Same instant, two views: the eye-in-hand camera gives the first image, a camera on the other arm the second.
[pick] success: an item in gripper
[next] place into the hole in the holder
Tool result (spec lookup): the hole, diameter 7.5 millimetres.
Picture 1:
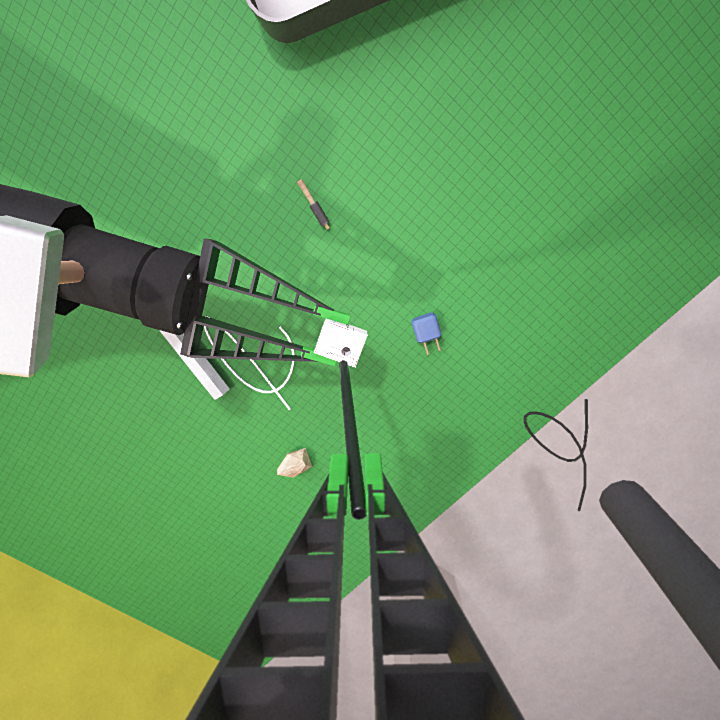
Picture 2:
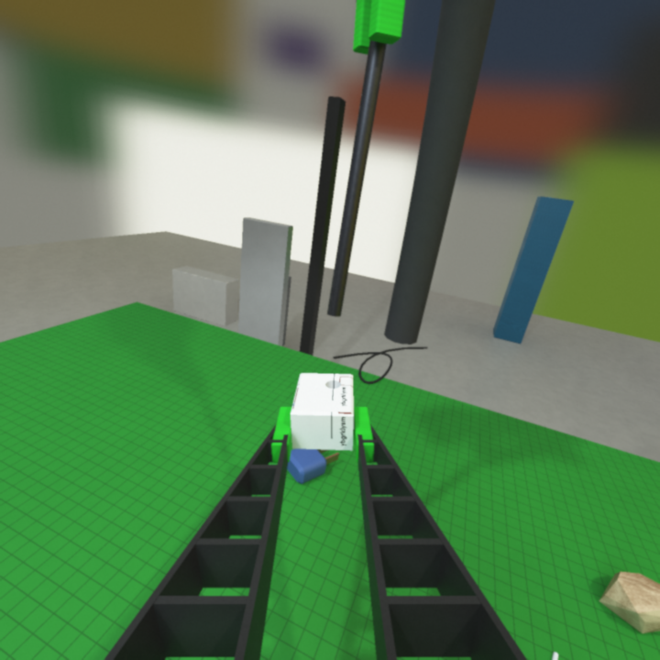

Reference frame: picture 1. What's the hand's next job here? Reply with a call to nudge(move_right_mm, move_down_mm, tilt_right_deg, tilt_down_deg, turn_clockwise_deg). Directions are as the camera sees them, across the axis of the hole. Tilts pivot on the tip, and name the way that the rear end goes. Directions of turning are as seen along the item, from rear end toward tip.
nudge(0.6, -0.2, -5, -11, 0)
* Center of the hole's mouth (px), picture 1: (346, 351)
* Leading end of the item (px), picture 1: (343, 364)
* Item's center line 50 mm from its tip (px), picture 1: (347, 404)
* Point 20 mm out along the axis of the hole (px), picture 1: (345, 358)
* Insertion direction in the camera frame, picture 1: [0.00, -0.25, 0.97]
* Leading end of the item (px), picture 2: (333, 314)
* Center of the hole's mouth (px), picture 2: (333, 384)
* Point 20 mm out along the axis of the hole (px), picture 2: (333, 346)
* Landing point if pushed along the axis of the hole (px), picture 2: (333, 385)
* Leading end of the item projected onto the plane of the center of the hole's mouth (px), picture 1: (345, 351)
